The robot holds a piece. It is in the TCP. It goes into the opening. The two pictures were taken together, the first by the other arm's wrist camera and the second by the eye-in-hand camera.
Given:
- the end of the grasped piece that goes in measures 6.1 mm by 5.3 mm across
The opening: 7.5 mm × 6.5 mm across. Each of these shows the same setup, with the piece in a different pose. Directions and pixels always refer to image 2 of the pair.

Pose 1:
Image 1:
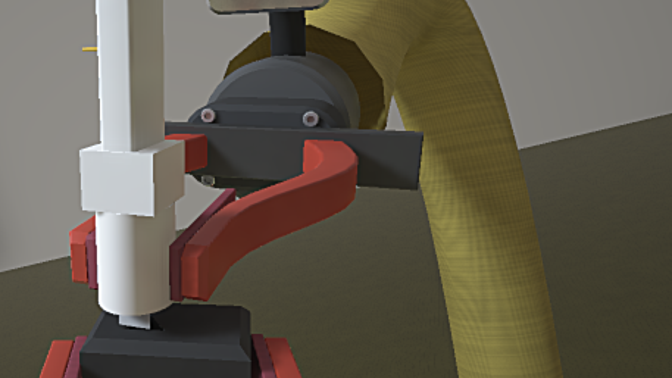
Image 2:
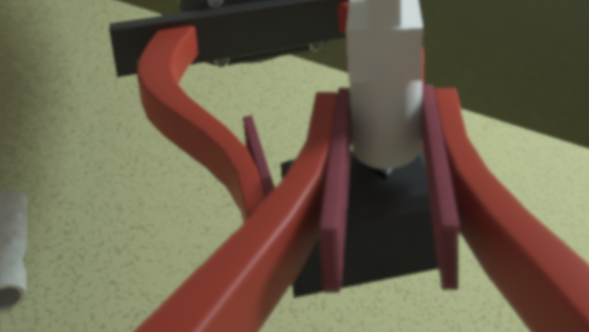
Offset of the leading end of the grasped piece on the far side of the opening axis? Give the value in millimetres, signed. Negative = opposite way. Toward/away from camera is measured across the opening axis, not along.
0

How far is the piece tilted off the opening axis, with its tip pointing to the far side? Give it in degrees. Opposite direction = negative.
0

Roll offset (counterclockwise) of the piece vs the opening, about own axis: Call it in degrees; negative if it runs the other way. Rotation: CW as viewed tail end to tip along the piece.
-13

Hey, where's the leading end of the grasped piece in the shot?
(387, 164)

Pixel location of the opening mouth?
(380, 165)

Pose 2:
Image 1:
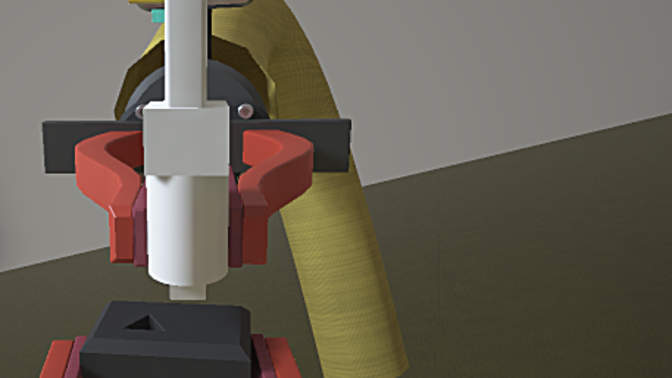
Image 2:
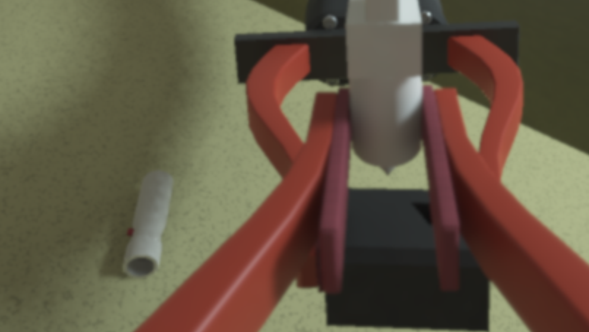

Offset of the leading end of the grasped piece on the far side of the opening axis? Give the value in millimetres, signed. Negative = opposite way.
4

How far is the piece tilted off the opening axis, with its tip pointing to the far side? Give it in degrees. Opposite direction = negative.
0

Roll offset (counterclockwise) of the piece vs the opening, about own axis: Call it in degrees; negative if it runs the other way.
4

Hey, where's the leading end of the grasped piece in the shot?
(387, 165)

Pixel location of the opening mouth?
(429, 210)

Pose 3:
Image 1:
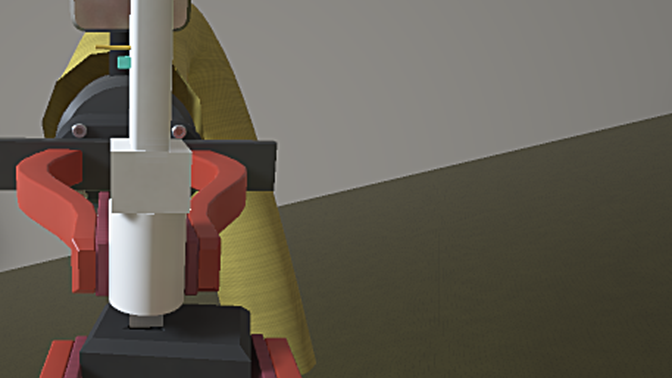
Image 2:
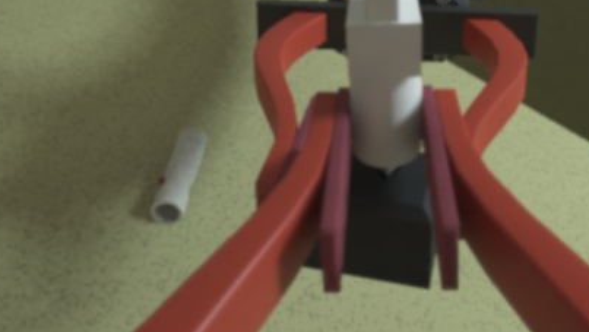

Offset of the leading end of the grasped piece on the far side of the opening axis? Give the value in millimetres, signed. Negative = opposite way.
0

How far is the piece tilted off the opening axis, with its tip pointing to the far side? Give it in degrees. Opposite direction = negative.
0

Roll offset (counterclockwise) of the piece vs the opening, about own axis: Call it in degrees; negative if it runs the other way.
12

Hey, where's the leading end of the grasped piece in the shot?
(387, 165)

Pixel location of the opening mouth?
(387, 166)

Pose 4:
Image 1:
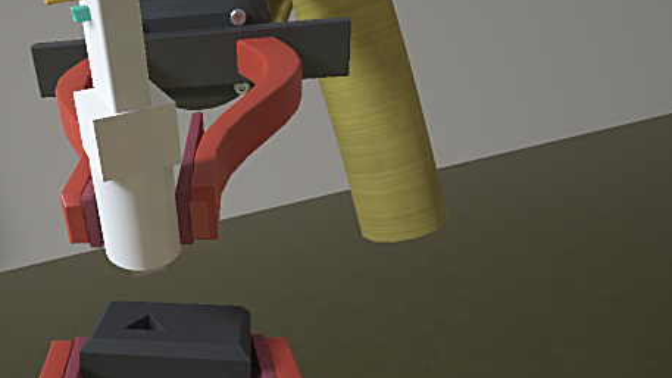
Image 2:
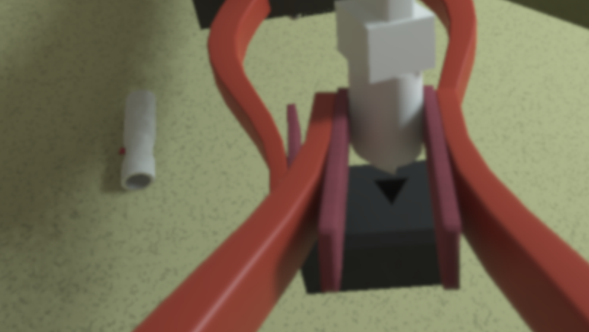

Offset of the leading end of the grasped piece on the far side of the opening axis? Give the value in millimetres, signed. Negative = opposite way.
-3

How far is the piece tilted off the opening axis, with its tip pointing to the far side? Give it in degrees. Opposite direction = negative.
-14

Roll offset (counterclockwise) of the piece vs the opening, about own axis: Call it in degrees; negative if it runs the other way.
25

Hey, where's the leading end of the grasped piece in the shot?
(387, 165)

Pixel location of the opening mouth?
(390, 187)
